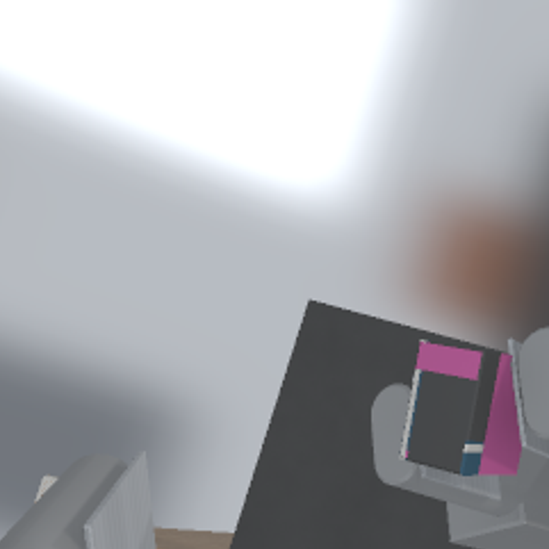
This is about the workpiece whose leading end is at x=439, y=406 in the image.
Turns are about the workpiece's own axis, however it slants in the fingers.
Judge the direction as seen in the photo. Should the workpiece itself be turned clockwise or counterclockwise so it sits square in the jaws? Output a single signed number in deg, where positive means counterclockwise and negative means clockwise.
27
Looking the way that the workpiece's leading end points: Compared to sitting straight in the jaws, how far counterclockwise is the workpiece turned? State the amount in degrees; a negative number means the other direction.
27
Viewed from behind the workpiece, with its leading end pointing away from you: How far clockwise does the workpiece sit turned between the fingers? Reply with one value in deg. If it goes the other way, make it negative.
-27
